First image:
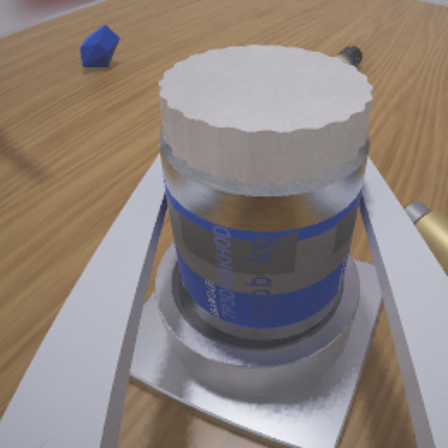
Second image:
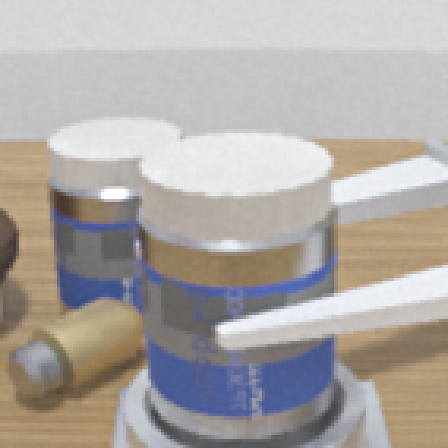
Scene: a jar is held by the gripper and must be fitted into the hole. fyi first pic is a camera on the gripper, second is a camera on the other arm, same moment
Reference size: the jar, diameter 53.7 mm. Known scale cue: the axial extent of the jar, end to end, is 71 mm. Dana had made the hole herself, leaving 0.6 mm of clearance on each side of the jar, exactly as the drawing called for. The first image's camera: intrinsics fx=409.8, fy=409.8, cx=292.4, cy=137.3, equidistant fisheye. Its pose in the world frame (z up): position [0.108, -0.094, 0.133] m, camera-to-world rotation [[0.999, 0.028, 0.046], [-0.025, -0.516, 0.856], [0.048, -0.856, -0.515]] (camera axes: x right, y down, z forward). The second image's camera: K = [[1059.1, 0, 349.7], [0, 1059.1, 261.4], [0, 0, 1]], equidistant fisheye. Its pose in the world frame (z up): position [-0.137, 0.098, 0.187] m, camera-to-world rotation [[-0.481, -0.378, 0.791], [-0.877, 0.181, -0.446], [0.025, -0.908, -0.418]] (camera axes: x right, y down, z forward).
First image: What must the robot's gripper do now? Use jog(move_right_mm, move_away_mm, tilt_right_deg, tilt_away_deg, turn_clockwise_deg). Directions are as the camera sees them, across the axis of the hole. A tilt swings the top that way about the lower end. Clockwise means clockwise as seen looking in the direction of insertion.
jog(-1.7, 0.2, 0, 0, 0)
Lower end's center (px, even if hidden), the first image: (262, 276)
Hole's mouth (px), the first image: (257, 276)
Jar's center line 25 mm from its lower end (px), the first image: (262, 222)
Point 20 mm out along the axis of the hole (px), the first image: (256, 235)
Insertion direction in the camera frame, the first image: [-0.05, 0.86, 0.51]
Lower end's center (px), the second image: (242, 393)
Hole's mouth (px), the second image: (244, 397)
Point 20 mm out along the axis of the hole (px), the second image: (242, 337)
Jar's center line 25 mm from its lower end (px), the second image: (240, 317)
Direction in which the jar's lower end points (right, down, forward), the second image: [-0.02, 0.91, 0.41]
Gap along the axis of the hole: 0 mm
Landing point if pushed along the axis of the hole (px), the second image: (242, 394)
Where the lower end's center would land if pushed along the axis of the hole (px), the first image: (262, 276)

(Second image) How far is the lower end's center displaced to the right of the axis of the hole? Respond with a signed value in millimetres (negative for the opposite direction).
-1

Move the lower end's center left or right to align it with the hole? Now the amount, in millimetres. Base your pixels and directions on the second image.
1 mm right
